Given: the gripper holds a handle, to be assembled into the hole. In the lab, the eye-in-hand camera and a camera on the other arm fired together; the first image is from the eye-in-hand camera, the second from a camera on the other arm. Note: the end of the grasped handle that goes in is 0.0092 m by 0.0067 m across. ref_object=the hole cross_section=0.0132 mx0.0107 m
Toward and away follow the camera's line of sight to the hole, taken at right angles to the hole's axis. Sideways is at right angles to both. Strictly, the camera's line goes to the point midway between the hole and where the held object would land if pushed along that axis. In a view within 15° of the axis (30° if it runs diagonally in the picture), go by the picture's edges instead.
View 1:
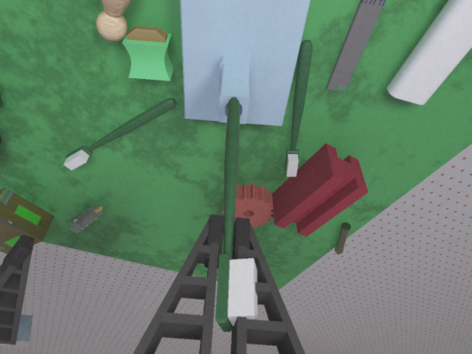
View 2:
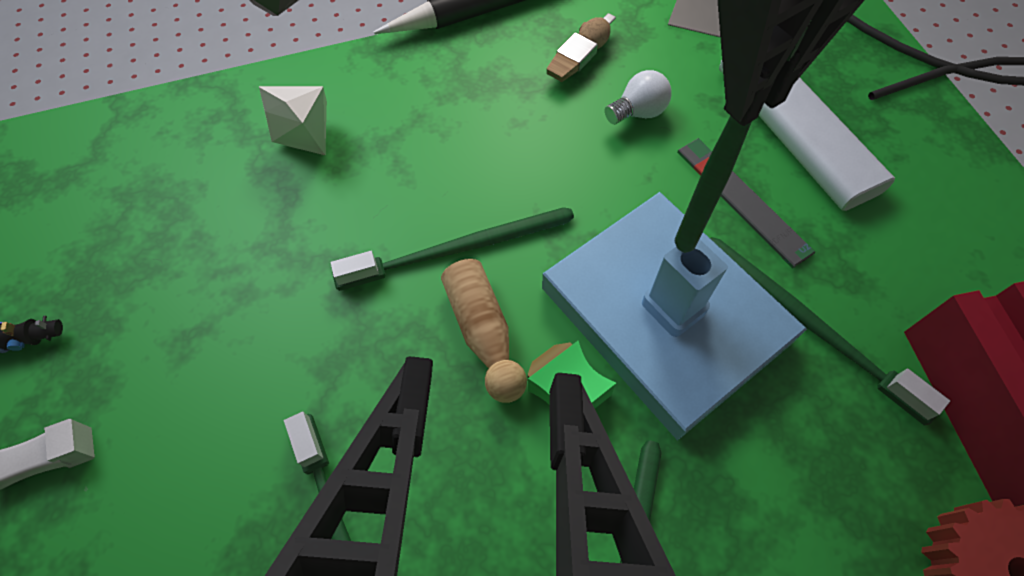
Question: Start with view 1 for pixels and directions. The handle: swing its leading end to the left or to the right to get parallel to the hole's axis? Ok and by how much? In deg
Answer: 0 degrees
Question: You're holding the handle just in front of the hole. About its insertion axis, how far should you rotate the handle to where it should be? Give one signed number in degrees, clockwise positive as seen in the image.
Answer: +15°
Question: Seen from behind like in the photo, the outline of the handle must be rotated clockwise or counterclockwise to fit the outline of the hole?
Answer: clockwise
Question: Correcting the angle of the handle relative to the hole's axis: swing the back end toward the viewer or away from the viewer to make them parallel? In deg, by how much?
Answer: 0 degrees
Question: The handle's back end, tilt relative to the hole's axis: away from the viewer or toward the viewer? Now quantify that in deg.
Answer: 0 degrees
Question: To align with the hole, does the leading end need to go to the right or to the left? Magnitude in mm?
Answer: Left, 0.2 mm
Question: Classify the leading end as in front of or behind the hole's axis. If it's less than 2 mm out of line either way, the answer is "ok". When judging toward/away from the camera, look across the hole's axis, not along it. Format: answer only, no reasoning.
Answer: In front
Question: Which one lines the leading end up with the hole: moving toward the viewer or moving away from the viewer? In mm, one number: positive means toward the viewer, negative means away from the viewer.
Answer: -7.8
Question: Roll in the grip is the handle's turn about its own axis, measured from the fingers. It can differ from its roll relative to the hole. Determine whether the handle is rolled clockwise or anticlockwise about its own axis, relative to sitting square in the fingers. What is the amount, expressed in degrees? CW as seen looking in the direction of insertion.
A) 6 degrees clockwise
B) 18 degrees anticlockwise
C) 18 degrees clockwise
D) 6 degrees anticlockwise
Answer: B
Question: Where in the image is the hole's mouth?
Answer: [233, 110]
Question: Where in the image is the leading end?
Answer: [234, 100]
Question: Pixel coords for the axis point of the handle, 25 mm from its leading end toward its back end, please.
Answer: [233, 127]
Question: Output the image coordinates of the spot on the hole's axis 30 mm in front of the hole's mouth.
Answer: [231, 142]
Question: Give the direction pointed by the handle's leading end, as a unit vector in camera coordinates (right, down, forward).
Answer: [0.02, -0.74, 0.67]
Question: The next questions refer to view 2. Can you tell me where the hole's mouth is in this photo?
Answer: [695, 261]
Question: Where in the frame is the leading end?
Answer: [682, 247]
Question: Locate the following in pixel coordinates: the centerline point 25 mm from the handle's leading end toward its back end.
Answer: [697, 214]
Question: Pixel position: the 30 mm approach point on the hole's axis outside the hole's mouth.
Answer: [715, 221]
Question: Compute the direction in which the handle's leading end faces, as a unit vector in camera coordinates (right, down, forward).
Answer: [0.01, 0.45, 0.89]
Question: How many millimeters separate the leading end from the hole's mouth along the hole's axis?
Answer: 1.0 mm
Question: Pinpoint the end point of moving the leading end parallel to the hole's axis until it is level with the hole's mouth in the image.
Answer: [682, 248]
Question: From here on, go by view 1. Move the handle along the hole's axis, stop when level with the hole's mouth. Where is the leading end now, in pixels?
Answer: [234, 99]
